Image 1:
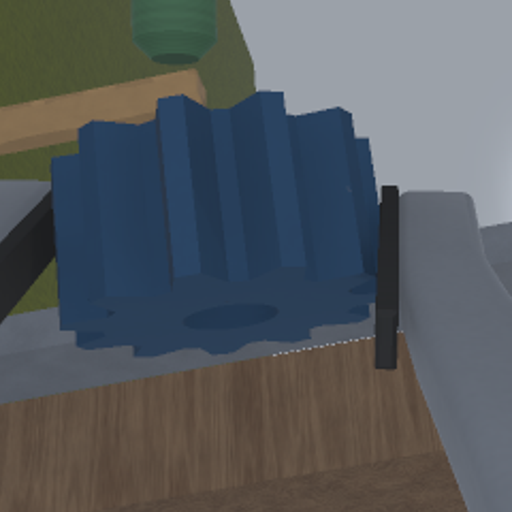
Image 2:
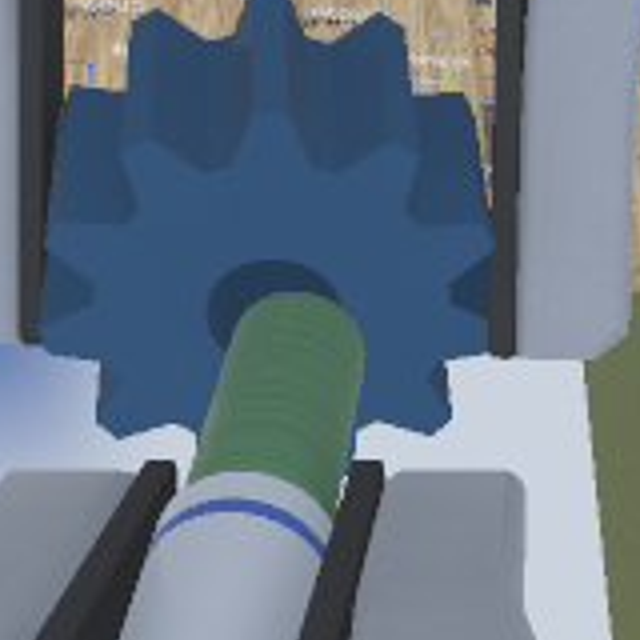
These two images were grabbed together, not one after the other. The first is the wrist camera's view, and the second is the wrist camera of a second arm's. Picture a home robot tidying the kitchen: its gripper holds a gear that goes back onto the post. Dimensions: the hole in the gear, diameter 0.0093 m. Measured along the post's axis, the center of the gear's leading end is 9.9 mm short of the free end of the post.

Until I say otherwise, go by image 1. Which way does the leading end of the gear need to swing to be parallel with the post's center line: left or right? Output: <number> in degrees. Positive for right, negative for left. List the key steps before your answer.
Leading end at [213, 160]
10 mm back along its center line: [224, 254]
If it were straight, that would be at [216, 259]
The difference has a component of 7.3 px right
At about 10.22 px/mm, that's 7.3 / 10.22 = 0.7 mm
Its back end leans asin(0.7 / 10) = 4° that way, so its leading end points left
Answer: 4

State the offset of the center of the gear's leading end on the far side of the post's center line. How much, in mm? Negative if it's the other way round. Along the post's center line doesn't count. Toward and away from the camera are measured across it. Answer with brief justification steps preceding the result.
Image 1: leading end at [213, 160], post at [175, 59]
Image 2: leading end at [274, 314], post at [301, 340]
Let g be the gap along the axis, d the offset away from image 1's camera, and s the offset to the right in image 1
s ≈ 3.5 mm
In image 1 it looks 10.1 mm out along the axis: 0.97 g + 0.24 d = 10.1
In image 2 it looks 1.2 mm out along the axis: 0.44 g - 0.81 d - 0.39 s = 1.2
Solving: g = 9.9 mm, d = 2.2 mm
Answer: 2.2

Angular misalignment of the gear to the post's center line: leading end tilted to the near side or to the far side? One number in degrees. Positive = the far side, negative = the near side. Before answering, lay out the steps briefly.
If it were straight, the gear would be seen about 81° from end-on
It's seen about 67° from end-on
Its back end leans 81 - 67 = 14° to the near side, so its leading end points to the far side
Answer: 14

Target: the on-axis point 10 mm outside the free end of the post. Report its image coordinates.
[177, 159]

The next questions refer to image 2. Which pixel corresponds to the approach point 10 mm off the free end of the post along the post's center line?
[317, 276]

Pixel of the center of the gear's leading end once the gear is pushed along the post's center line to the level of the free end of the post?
[255, 379]

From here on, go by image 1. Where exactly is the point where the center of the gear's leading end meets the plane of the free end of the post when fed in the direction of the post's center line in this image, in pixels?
[211, 64]
